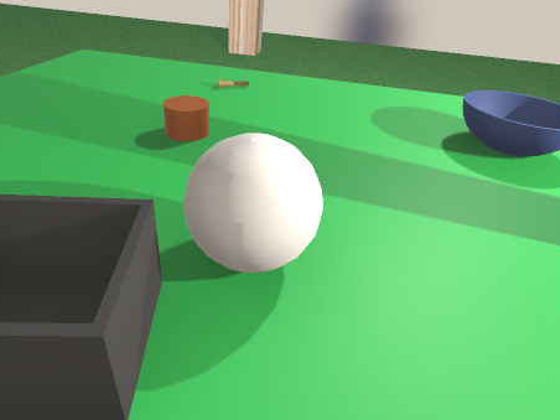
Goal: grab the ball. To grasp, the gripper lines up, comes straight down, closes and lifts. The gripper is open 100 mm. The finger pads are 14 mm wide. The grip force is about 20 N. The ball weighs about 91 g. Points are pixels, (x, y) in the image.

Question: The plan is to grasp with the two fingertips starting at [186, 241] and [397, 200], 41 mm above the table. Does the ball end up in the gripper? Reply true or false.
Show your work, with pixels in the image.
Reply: Way in: clear.
The fingers overlap it by 18 mm from their tips.
They meet a corner or a slope.
That's too steep for friction to hold.
Answer: false
